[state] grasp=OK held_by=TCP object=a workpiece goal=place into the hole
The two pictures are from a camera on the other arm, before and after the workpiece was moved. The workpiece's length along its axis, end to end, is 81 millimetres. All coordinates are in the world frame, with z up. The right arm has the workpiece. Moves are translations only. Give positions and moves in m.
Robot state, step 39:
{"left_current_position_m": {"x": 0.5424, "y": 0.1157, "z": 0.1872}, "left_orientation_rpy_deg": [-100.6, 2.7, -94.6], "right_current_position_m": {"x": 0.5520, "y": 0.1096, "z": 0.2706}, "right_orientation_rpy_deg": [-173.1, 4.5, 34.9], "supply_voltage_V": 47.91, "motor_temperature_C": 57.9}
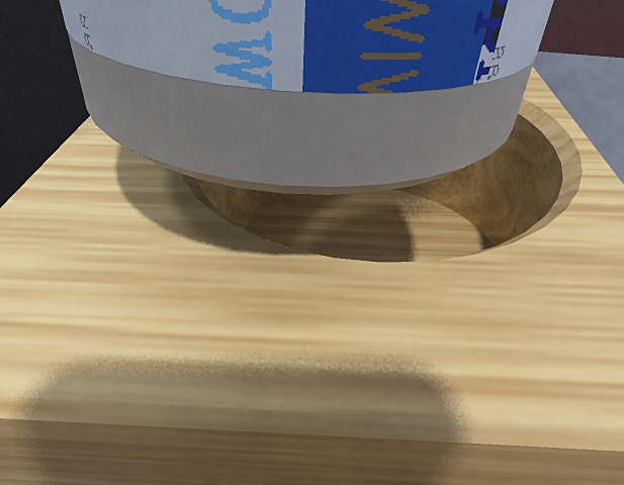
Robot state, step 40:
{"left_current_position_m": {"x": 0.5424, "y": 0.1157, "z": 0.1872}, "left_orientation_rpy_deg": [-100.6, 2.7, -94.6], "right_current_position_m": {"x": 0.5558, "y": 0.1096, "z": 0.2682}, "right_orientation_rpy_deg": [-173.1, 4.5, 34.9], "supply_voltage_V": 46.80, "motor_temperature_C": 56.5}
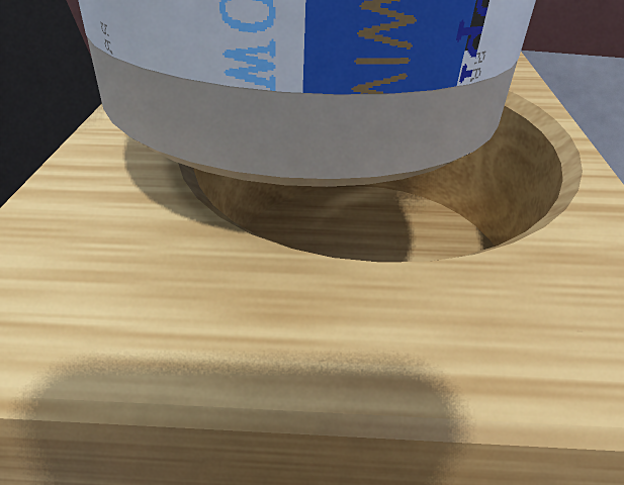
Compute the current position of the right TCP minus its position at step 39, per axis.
{"x": 0.0038, "y": 0.0000, "z": -0.0024}

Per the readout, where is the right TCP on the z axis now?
0.2682
